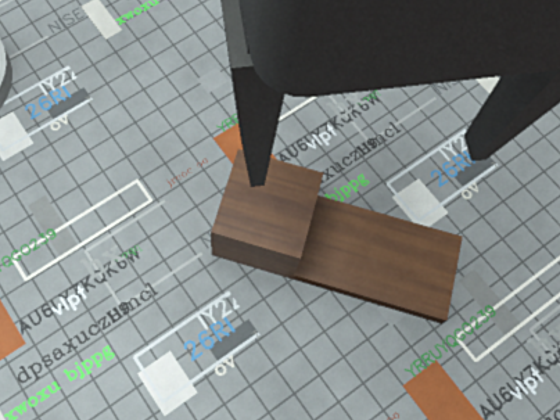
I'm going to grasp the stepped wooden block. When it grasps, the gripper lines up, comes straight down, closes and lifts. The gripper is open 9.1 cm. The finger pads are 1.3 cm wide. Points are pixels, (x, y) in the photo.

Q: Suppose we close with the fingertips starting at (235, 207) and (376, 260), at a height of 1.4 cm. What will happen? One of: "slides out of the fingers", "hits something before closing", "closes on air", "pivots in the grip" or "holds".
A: hits something before closing
